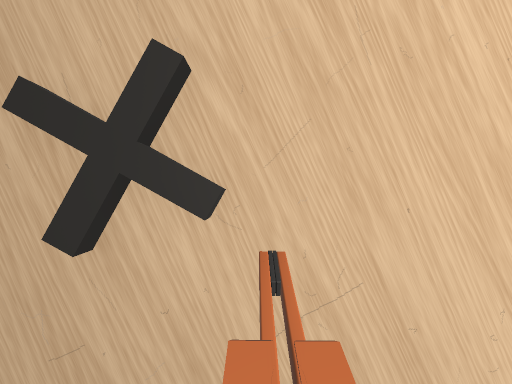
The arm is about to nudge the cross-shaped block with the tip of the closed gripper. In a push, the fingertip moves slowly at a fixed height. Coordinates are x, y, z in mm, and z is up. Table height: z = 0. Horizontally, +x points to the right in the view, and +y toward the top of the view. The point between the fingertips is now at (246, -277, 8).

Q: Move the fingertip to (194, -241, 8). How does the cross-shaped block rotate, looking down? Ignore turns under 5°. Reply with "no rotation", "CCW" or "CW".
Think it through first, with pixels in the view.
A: The push goes from (271, 256) to (186, 197).
In the view, it goes mostly left.
The center of mass is at (120, 150).
The push's line passes through the center of mass.
Pushing left, through the center of mass, slides it with almost no turn.
Answer: no rotation
